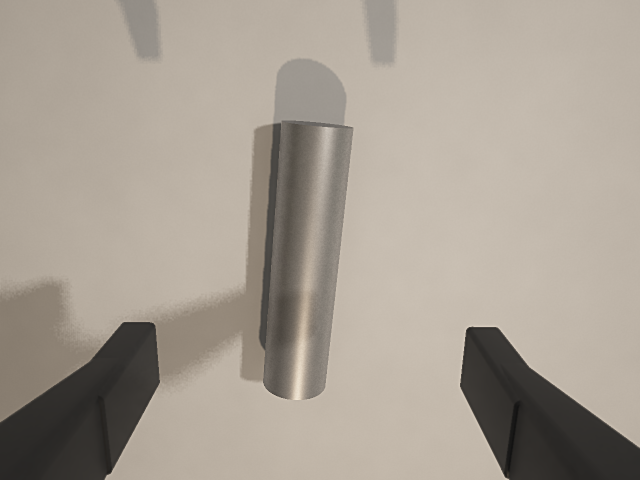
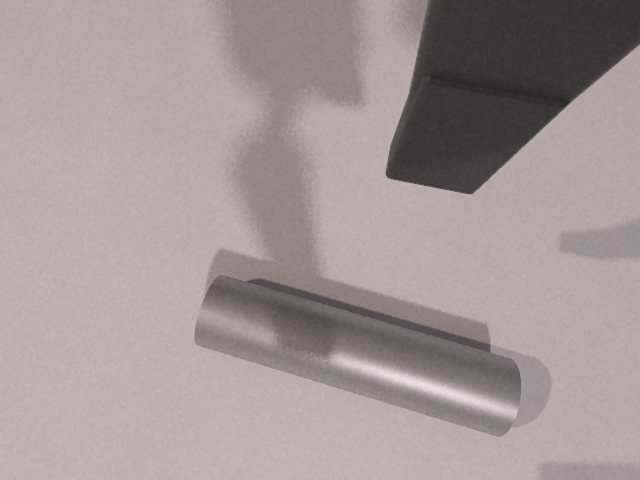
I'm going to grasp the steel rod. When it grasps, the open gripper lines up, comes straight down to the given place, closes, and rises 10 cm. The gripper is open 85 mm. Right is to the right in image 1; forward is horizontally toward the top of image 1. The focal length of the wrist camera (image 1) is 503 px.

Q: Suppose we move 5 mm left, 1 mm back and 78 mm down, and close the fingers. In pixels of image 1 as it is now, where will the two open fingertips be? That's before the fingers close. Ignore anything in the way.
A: (200, 265) and (398, 268)

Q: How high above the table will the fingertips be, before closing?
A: 27 mm

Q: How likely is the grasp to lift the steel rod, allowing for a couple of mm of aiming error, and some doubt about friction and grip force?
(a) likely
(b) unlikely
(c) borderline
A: b

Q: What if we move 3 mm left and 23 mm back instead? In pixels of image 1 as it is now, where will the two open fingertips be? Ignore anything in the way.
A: (156, 425) and (447, 428)

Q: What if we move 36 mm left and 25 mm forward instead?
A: (13, 268) and (335, 273)

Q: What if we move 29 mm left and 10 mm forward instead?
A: (48, 320) and (360, 324)

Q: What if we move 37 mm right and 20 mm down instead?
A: (293, 322) and (559, 326)

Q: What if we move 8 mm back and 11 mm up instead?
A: (148, 401) and (471, 405)

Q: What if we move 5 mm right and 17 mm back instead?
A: (181, 407) and (475, 411)

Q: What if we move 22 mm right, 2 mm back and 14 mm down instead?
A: (243, 336) and (519, 340)
